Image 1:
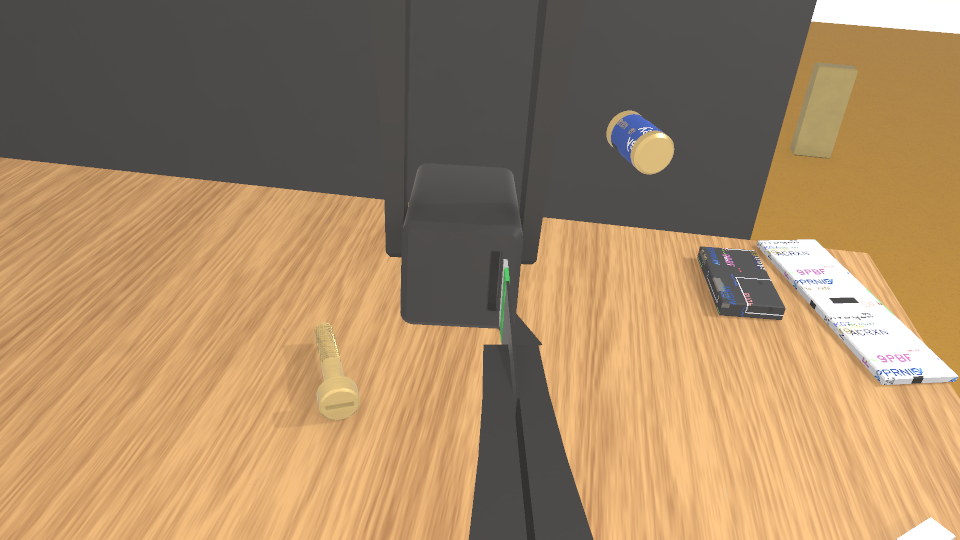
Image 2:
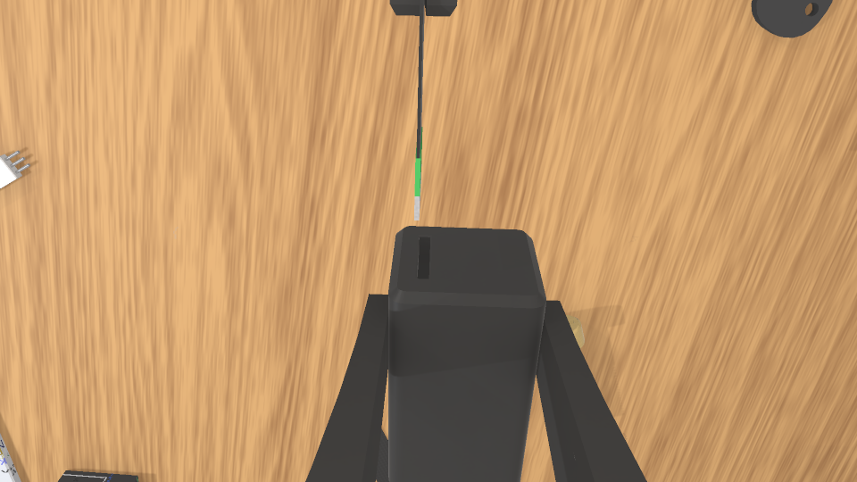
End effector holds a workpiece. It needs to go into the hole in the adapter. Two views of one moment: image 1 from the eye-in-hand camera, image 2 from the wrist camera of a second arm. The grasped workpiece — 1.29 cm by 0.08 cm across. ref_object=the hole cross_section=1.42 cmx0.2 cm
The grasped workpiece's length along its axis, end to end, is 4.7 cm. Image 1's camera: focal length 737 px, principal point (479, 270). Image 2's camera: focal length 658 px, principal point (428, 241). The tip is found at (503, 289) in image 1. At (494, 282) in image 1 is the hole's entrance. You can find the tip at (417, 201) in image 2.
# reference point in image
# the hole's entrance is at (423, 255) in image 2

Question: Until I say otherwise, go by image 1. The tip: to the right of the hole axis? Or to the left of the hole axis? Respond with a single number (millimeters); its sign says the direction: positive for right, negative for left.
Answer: 2
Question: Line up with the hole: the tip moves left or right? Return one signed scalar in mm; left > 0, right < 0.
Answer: 2
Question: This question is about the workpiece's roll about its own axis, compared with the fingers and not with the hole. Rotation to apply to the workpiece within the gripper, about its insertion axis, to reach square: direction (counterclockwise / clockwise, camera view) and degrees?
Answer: counterclockwise, 2°
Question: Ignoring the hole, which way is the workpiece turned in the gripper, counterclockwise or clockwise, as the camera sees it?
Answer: It's turned clockwise in the gripper.
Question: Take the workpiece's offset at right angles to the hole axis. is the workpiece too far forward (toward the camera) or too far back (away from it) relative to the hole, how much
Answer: too far forward, 4 mm
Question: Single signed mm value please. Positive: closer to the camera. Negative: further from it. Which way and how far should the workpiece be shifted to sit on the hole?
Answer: -4
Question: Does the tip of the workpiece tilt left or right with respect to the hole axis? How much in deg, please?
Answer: 0°
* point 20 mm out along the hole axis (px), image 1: (496, 326)
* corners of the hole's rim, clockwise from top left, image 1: (491, 251), (501, 252), (496, 311), (487, 311)
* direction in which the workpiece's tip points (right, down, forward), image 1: [-0.01, -0.41, 0.91]
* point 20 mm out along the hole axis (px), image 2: (427, 148)
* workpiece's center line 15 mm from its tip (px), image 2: (419, 109)
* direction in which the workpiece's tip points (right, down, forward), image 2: [-0.03, 0.87, 0.50]
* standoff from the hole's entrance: 13 mm
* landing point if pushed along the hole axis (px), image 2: (416, 269)
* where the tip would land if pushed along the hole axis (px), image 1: (501, 263)
